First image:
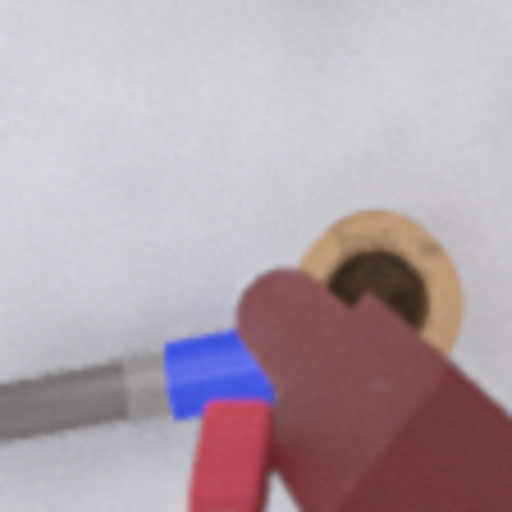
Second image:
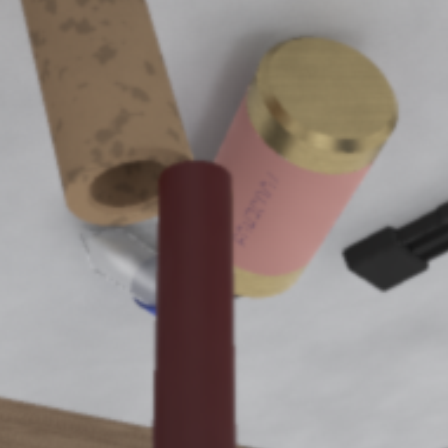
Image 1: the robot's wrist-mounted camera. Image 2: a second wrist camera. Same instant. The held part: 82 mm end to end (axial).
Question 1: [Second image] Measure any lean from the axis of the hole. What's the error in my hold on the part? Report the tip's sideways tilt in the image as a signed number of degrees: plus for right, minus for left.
14°
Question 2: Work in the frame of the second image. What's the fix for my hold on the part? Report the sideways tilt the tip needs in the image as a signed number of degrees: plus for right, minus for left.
-14°
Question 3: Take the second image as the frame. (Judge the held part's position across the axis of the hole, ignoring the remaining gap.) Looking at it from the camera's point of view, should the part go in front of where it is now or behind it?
behind
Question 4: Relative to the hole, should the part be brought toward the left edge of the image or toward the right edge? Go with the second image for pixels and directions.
It should be brought toward the left edge.
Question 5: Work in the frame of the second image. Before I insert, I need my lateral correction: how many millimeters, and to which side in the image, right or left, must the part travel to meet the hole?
10 mm, left
